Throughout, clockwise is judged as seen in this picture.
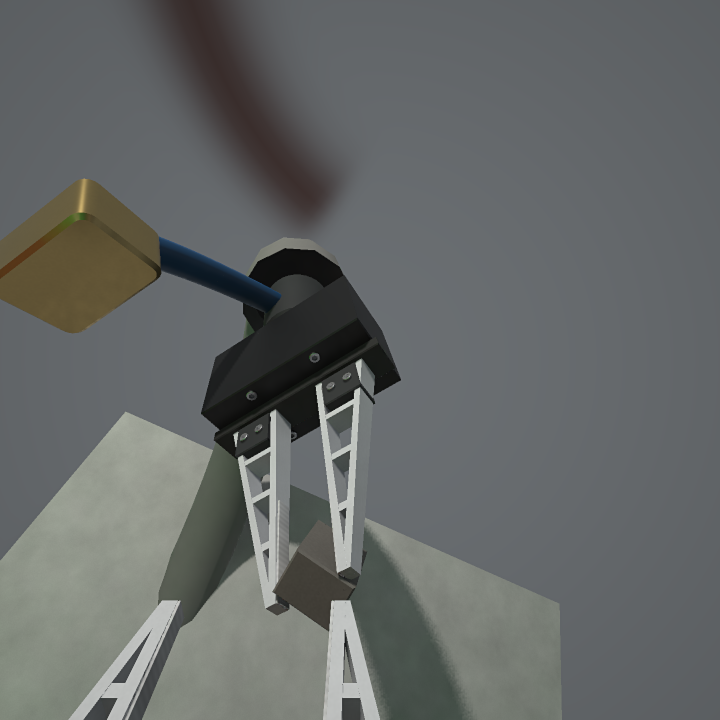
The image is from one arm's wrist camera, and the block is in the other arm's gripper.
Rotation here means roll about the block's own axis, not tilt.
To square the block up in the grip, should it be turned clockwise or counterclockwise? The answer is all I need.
Clockwise

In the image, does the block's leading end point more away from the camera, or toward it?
Toward

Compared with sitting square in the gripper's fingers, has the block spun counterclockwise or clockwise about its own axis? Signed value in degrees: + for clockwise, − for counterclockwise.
-30
